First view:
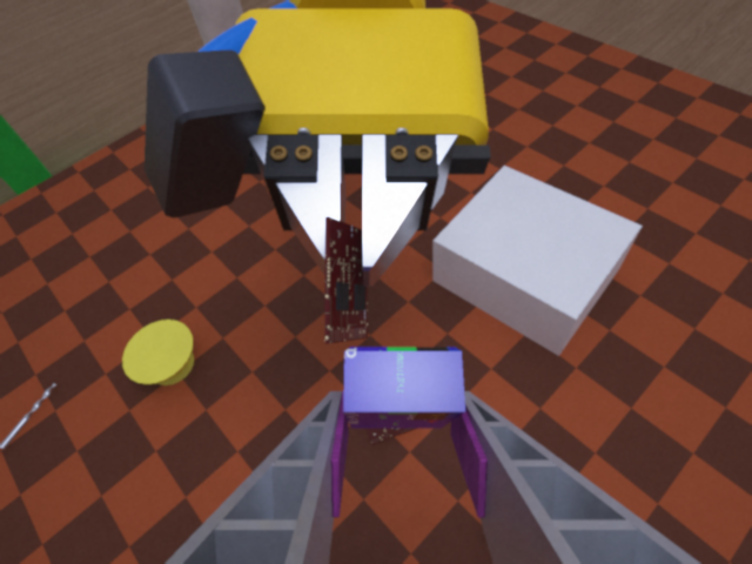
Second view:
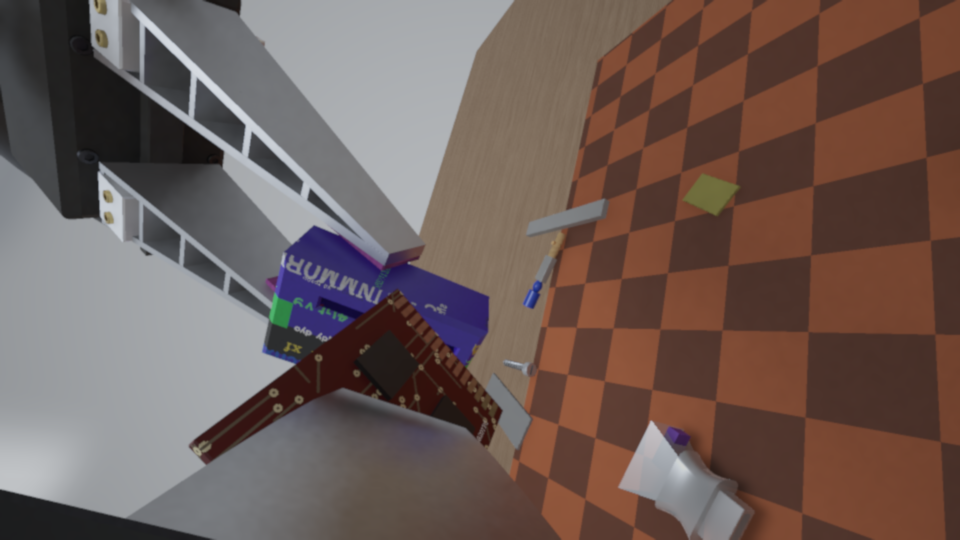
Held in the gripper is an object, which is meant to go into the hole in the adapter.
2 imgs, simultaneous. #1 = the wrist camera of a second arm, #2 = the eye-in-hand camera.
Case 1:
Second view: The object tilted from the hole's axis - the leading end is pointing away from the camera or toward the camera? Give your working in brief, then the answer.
If it were straight, the object would be seen about 41° from end-on
It's seen about 39° from end-on
Its tail end leans 41 - 39 = 2° toward the camera, so its leading end points away from the camera
Answer: Away
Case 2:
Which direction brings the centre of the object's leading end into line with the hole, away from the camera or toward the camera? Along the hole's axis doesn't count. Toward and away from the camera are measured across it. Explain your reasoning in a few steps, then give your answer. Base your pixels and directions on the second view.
The second view: leading end at [448, 351], hole at [389, 329]
The first view: leading end at [347, 340], hole at [376, 366]
Let g be the gap along the axis, d the offset away from the second view's camera, and s the offset to the right in the second view
s ≈ 12.7 mm
In the second view it looks 0.3 mm out along the axis: 0.64 g + 0.76 d - 0.09 s = 0.3
In the first view it looks 8.5 mm out along the axis: 0.98 g - 0.03 d - 0.2 s = 8.5
Solving: g = 11.0 mm, d = -7.4 mm
Answer: Away
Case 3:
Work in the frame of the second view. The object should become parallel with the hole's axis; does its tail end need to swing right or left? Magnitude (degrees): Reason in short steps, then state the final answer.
Leading end at [448, 351]
10 mm back along its center line: [425, 383]
If it were straight, that would be at [442, 391]
The difference has a component of 18.6 px left
At about 6.07 px/mm, that's 18.6 / 6.07 = 3.1 mm
Its tail end leans asin(3.1 / 10) = 18° that way, so its leading end points right
Answer: Right, 18°
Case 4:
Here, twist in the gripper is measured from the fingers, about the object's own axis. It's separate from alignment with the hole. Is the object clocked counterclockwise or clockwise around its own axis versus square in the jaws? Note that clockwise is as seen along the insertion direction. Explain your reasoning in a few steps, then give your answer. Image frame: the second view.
Across its leading end, its midline runs from [395, 290] to [500, 411]
Square in the fingers, that would run from [382, 309] to [518, 395]
So it's rolled about 21° clockwise
Answer: Clockwise
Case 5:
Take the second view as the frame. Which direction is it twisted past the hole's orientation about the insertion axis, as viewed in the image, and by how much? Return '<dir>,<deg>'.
clockwise,21
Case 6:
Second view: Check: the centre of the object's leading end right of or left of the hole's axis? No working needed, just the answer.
Right
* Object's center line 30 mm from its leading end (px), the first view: [347, 250]
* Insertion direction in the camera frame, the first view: [0.00, 0.93, -0.36]
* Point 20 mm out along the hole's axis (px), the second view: [361, 399]
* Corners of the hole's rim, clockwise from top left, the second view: [320, 298], [457, 349], [452, 357], [318, 307]
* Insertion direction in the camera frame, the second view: [0.04, -0.49, 0.87]
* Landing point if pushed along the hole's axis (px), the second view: [454, 317]
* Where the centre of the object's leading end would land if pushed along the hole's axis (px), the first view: [347, 374]
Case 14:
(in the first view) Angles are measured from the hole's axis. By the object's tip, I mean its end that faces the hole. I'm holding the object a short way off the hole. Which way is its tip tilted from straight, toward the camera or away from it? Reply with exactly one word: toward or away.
away
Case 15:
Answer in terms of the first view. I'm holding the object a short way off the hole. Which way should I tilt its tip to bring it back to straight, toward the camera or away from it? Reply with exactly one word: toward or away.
toward
